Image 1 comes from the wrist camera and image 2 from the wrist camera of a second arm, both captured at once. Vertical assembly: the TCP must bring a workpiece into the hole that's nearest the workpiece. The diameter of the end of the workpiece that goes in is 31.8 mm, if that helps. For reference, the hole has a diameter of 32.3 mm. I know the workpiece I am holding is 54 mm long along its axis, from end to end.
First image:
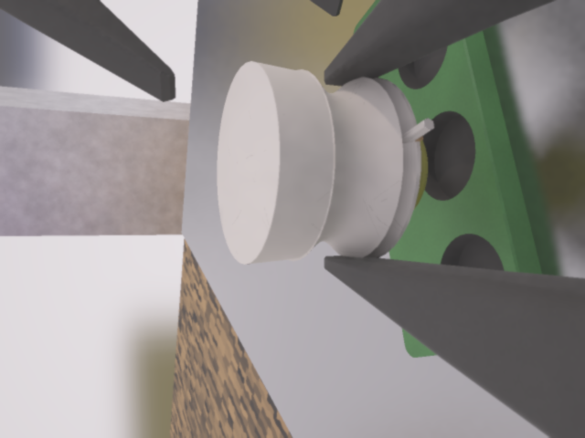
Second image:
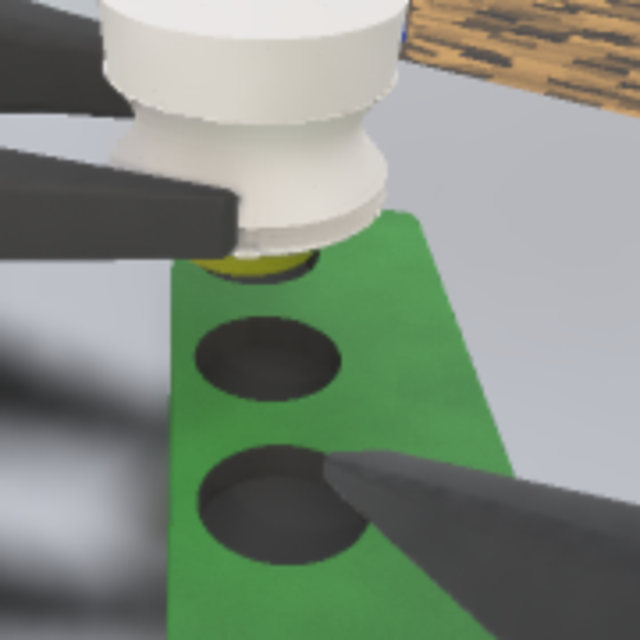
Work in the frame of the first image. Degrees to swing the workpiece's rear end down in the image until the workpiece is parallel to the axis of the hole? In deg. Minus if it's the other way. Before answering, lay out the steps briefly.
Tip at [399, 171]
50 mm back along its center line: [255, 165]
If it were straight, that would be at [255, 165]
The difference has a component of 0.0 px down in the image
At about 3.42 px/mm, that's 0.0 / 3.42 = 0.0 mm
Its rear end leans asin(0.0 / 50) = 0° that way
Answer: 0
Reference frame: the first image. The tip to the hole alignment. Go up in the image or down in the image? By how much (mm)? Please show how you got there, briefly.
Tip at [399, 171], hole at [443, 156]
Gap along the axis ≈ 24.3 mm
Pushed straight in, it lands at [458, 174]
Its miss has a component of 17.5 px down in the image
Scale that way ≈ 2.84 px/mm
Offset = 17.5 / 2.84 = 6.2 mm
Answer: Up, 6.2 mm
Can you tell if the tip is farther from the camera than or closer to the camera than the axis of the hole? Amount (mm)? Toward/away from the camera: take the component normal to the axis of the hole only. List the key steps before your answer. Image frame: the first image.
The first image: tip at [399, 171], hole at [443, 156]
The second image: tip at [245, 239], hole at [267, 356]
Let g be the gap along the axis, d the offset away from the first image's camera, and s the offset downward in the first image
s ≈ 6.1 mm
In the first image it looks 13.7 mm out along the axis: 0.78 g + 0.62 d - 0.01 s = 13.7
In the second image it looks -5.9 mm across the axis (right is positive): 0.94 d + 0.33 s = -5.9
Solving: g = 24.3 mm, d = -8.4 mm
Answer: Closer, 8.4 mm
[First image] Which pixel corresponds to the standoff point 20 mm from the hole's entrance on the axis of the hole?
[397, 153]
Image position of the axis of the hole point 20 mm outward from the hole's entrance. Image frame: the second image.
[271, 278]
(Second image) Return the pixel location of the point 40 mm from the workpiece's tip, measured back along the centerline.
[250, 58]
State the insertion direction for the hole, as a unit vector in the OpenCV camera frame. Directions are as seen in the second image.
[-0.03, 0.84, 0.55]
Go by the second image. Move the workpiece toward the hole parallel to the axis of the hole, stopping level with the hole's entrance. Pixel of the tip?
[242, 333]
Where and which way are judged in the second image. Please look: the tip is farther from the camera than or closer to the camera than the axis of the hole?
Farther
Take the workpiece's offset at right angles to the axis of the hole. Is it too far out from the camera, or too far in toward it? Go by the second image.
Too far out from the camera, 8.7 mm.
